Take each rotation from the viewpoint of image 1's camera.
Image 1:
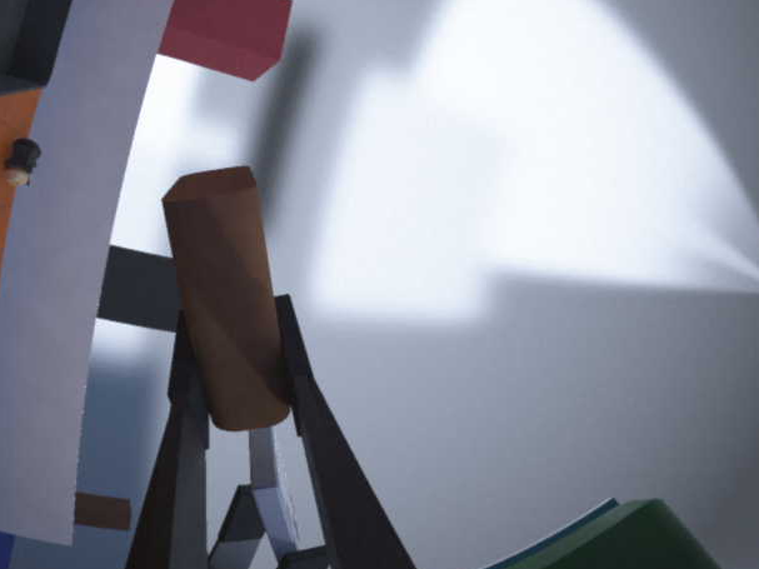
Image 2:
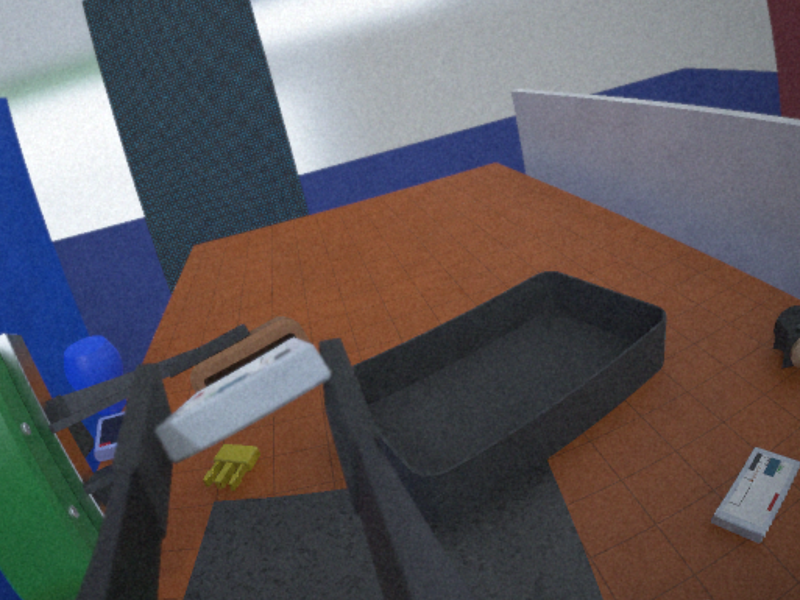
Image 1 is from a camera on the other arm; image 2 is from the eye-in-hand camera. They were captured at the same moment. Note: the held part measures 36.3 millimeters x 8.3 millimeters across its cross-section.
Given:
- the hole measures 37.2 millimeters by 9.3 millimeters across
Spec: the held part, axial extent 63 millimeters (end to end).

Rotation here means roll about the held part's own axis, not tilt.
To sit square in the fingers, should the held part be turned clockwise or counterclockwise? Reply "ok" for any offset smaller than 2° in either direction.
Counterclockwise
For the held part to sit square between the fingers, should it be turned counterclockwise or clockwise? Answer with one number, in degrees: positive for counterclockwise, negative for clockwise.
22.5
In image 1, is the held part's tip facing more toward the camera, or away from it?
Toward
